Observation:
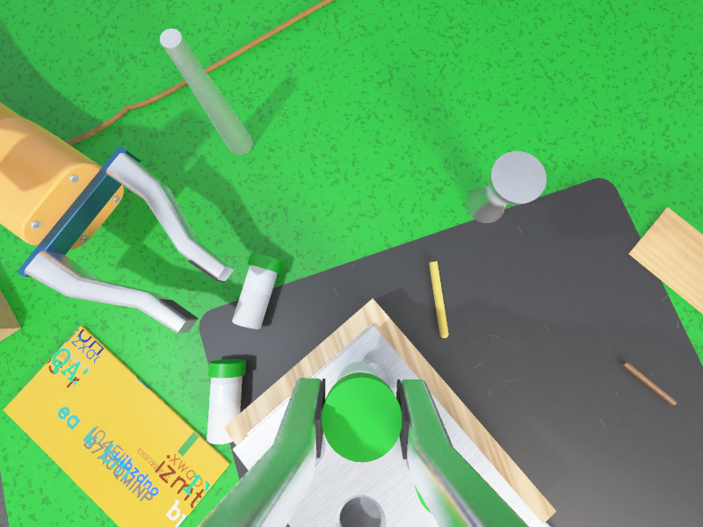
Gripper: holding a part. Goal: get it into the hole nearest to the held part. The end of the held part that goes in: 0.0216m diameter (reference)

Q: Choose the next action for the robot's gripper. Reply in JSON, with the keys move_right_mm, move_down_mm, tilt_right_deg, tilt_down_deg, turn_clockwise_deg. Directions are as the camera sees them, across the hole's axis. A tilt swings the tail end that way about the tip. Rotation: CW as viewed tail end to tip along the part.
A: {"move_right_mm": 6.5, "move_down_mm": 4.1, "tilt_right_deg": 0, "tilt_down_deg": 0, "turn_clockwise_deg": 0}
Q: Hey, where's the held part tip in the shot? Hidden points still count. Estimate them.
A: (358, 384)
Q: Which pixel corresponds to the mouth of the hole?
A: (369, 384)
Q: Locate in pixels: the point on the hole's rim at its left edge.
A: (349, 384)
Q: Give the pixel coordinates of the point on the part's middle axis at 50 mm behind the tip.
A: (361, 415)
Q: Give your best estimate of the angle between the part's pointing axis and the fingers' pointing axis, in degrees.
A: 24 deg
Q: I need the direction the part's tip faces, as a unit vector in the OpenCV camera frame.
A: [0.00, 0.15, 0.99]
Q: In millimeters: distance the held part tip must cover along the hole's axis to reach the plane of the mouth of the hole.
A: Can't tell exactly when looking along the axis: about 18 to 39 mm. A side view would settle it.
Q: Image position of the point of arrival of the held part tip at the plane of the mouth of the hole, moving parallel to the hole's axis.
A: (357, 376)
